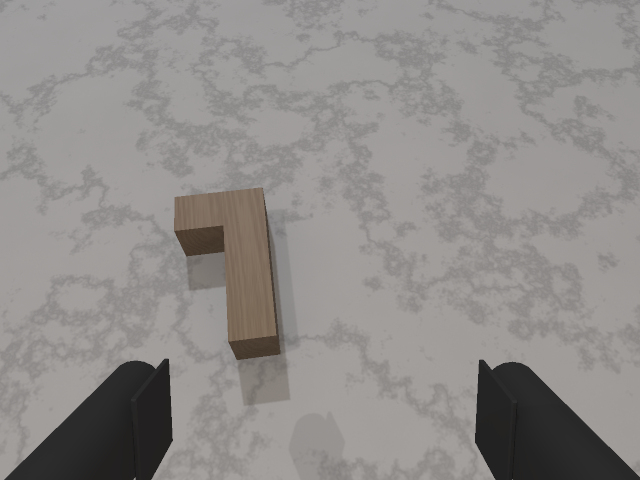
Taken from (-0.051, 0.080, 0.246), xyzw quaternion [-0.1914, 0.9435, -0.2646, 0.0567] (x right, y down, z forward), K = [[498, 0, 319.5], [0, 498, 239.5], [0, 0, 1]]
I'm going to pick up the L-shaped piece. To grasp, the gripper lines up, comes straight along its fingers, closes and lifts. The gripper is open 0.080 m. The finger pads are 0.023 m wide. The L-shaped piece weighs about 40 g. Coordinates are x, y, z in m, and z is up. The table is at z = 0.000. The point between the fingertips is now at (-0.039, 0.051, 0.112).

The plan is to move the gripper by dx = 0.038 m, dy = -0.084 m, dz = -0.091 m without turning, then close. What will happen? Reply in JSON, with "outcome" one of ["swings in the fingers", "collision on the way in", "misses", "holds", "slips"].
{"outcome": "collision on the way in"}

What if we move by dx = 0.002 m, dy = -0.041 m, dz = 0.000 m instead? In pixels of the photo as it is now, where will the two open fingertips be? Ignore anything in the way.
(238, 270) and (503, 271)

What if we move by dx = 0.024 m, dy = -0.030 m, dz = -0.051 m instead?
(192, 336) and (398, 336)

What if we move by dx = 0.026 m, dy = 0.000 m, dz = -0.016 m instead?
(110, 378) and (376, 379)

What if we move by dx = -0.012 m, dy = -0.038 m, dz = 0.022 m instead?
(266, 257) and (580, 258)

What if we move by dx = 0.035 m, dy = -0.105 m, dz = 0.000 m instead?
(239, 102) and (451, 102)

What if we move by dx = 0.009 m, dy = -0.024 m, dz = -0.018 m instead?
(201, 333) and (452, 333)

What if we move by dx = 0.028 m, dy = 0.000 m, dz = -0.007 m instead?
(93, 366) and (371, 367)

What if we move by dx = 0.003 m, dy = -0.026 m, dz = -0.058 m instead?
(238, 369) and (444, 370)
